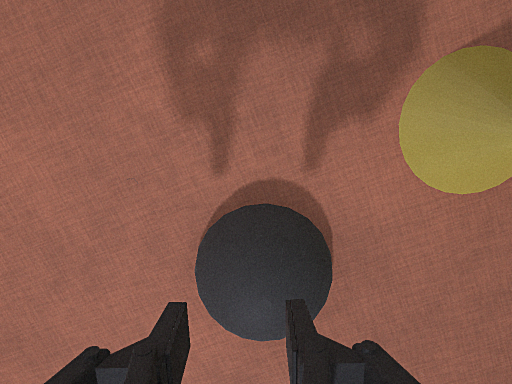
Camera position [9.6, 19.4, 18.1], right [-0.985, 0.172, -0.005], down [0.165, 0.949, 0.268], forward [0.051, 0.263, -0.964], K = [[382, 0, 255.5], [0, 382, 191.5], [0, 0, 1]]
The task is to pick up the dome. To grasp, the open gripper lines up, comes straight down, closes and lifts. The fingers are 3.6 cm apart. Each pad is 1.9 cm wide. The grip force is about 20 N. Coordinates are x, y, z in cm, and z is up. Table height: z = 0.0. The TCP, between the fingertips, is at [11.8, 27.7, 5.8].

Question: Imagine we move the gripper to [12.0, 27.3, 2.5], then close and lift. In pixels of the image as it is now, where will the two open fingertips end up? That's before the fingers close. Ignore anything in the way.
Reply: [193, 275] and [273, 273]

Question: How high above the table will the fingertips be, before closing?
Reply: 2.5 cm

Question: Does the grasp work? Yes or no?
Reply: No

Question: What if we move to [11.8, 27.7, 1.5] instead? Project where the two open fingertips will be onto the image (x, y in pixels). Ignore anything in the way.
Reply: [204, 270] and [279, 268]

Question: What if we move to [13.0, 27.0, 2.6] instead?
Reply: [170, 273] and [250, 271]
